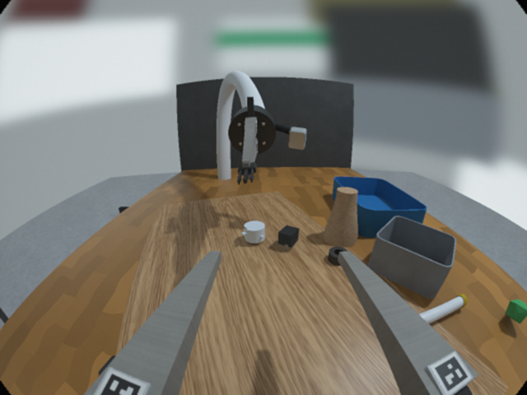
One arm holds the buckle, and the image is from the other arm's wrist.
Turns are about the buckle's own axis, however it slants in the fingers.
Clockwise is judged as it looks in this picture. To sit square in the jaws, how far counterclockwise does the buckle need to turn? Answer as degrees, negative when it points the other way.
-10
